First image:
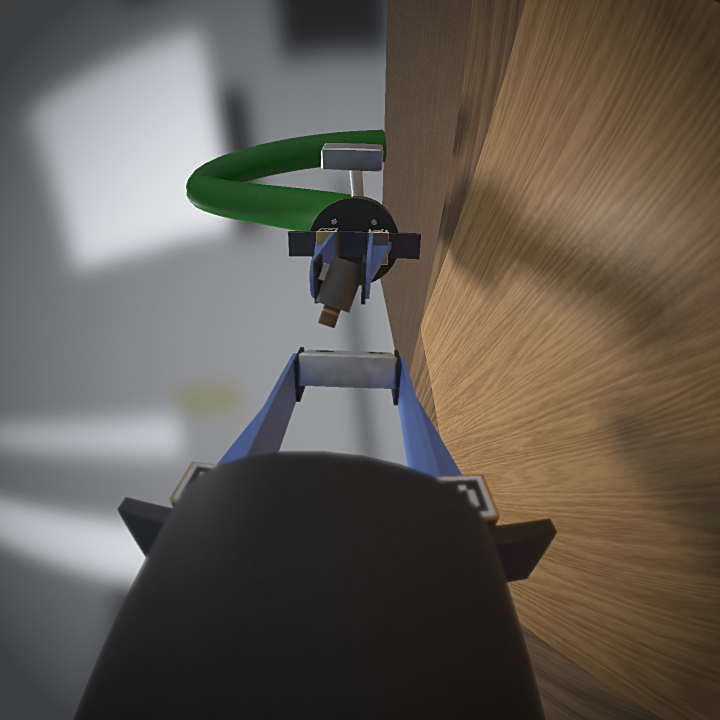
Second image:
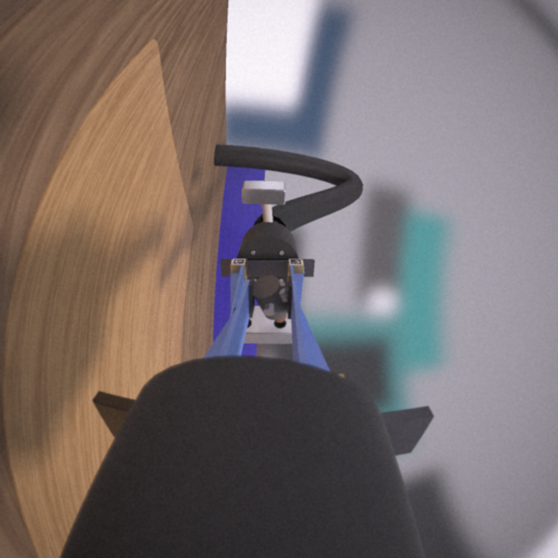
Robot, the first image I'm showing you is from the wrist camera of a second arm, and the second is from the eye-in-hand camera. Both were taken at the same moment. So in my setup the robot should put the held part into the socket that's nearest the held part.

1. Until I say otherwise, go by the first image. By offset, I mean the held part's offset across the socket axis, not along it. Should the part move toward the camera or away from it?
toward
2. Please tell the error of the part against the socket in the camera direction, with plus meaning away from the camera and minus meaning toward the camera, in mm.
+4.0 mm
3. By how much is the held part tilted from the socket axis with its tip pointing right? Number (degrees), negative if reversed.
-17.2
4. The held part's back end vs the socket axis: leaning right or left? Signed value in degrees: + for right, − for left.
17.2
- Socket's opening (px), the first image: (324, 351)
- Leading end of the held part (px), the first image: (326, 325)
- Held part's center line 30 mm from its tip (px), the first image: (344, 273)
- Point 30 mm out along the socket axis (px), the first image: (326, 295)
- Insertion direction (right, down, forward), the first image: [-0.03, 1.00, 0.09]
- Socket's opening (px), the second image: (280, 323)
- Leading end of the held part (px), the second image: (280, 317)
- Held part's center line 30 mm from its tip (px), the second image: (268, 292)
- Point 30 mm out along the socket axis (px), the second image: (280, 299)
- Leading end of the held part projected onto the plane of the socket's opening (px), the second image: (280, 327)
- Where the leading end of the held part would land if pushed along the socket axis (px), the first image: (325, 350)
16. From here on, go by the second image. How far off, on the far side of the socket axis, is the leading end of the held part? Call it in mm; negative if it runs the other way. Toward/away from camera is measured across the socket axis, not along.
-4.0
